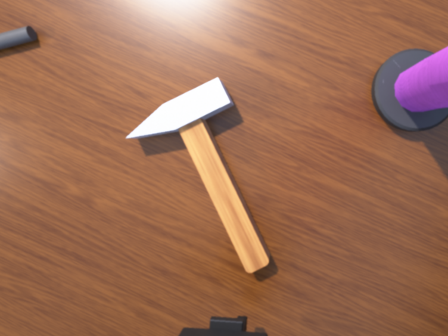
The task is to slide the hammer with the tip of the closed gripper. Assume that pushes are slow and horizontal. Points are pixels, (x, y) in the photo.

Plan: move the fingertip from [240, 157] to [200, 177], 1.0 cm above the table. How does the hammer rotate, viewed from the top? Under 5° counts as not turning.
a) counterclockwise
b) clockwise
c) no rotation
b

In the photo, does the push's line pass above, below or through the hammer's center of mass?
Below it

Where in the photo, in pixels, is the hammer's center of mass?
[191, 117]
